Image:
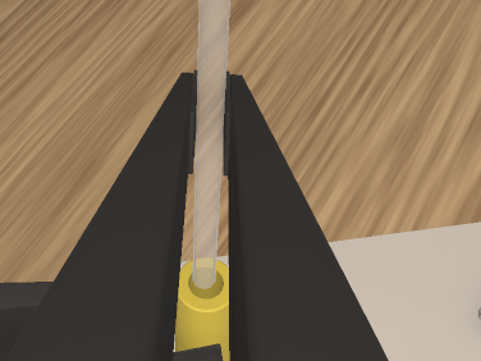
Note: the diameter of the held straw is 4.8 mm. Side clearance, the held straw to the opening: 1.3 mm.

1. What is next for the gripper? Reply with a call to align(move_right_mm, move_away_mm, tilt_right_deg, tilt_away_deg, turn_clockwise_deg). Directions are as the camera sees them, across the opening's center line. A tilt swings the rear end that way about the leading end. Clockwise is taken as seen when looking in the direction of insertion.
align(0.4, 0.4, 0, 0, 0)
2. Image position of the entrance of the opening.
(205, 282)
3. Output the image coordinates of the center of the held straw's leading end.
(204, 278)
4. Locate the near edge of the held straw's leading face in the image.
(203, 289)
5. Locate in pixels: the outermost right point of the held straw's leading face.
(215, 279)
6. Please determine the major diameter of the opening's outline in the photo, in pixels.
35
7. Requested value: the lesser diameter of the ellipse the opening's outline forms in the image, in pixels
32
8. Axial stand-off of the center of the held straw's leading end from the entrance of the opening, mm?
1.9 mm
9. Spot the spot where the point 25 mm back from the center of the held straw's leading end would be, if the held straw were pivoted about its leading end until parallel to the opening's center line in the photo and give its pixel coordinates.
(207, 195)
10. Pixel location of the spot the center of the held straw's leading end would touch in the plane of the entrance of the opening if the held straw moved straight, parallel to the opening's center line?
(203, 284)
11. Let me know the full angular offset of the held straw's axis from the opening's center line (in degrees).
0.0
